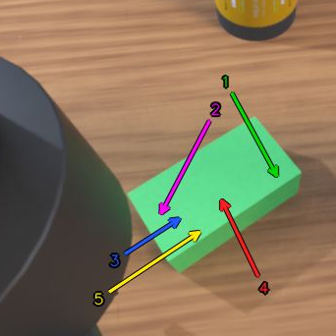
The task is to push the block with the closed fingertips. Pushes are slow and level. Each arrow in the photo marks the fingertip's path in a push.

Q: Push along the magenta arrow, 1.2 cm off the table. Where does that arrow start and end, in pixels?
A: From (209, 121) to (161, 212)

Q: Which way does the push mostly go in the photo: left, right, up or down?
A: down

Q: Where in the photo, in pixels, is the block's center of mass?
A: (217, 193)

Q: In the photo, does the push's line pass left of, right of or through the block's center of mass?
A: Left of it

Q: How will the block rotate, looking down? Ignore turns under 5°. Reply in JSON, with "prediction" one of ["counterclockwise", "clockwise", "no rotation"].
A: {"prediction": "counterclockwise"}
